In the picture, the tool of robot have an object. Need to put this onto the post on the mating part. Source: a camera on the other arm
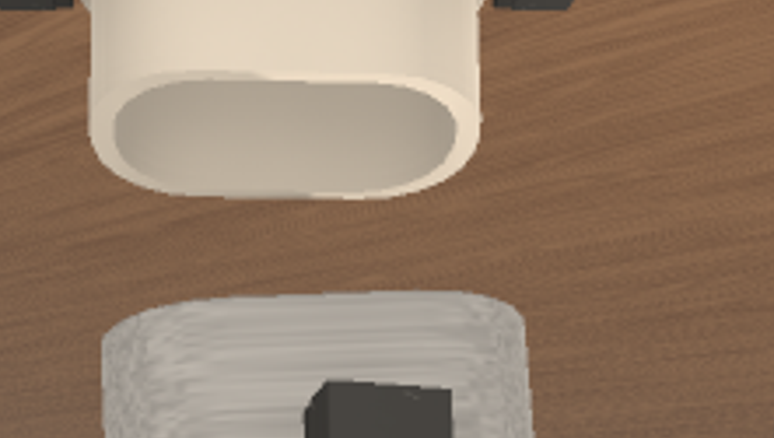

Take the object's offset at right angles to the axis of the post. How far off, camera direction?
10 mm too far from the camera.
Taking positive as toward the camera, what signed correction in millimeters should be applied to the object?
+10 mm
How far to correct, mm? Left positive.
3 mm
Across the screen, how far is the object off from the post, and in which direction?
3 mm to the right
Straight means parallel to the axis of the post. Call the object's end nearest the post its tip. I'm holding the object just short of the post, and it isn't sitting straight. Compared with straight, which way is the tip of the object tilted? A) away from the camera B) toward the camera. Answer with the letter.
B
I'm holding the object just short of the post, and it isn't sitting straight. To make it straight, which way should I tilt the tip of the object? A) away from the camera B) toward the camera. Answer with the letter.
A
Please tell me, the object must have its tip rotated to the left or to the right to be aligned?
To the right.
